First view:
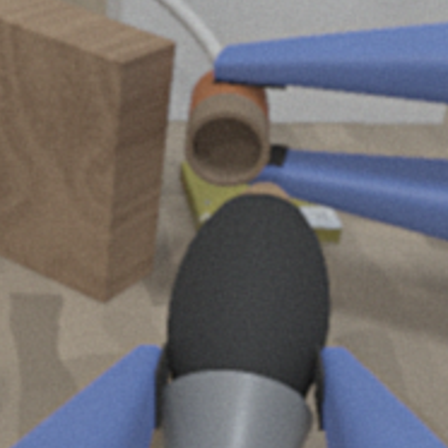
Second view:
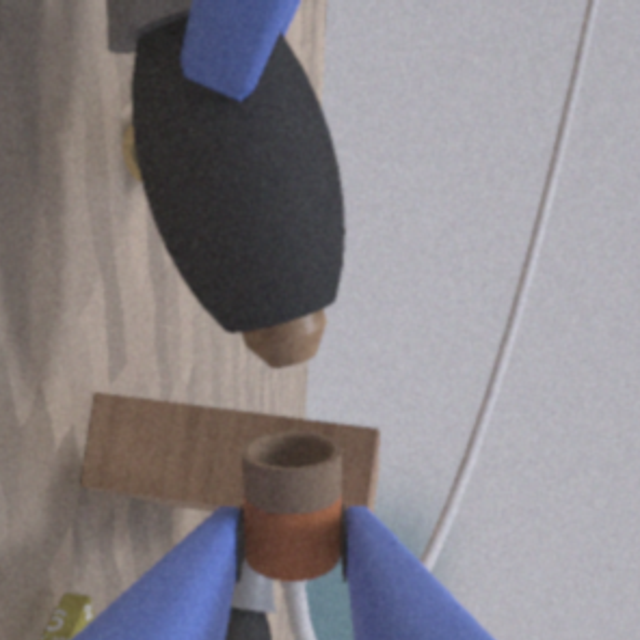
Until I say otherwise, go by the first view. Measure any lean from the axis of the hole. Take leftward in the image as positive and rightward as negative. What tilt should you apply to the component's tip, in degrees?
5°
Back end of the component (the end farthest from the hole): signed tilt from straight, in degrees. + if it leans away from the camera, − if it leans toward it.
16°
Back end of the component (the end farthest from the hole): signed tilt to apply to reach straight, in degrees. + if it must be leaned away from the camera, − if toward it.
-16°
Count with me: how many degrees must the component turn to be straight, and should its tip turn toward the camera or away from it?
16 degrees, away from the camera.
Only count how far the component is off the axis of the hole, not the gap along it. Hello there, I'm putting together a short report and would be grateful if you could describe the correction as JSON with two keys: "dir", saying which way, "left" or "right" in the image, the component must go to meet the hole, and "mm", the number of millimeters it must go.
{"dir": "left", "mm": 9}
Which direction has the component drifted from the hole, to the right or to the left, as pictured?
It has drifted to the right.
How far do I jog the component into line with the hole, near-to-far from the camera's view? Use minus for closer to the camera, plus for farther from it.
+1 mm
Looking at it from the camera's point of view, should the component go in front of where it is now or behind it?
behind
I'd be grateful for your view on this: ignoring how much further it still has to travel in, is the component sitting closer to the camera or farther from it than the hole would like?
closer
